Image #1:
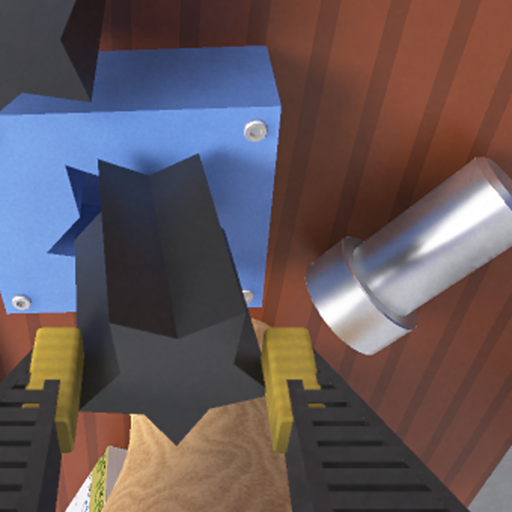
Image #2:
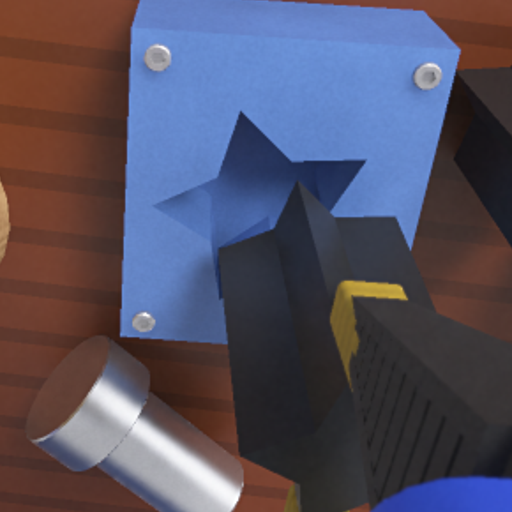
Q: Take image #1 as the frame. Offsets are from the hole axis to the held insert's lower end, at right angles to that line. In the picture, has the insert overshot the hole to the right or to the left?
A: It has overshot to the right.
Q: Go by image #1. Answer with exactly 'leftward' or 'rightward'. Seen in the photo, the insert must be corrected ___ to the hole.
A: leftward
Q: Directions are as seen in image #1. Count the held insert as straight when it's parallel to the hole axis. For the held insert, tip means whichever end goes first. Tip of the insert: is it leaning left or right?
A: Left.
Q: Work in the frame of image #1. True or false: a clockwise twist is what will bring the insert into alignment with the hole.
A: False
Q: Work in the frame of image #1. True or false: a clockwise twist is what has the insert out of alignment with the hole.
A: True
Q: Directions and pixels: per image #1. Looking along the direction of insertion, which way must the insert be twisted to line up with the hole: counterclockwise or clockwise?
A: counterclockwise
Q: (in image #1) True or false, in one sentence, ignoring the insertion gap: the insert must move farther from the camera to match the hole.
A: True, it must move farther from the camera.
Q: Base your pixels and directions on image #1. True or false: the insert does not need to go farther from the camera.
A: False
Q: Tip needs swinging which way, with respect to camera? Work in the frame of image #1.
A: Toward the camera.
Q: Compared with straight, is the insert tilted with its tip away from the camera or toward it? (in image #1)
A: It's tilted with its tip away from the camera.
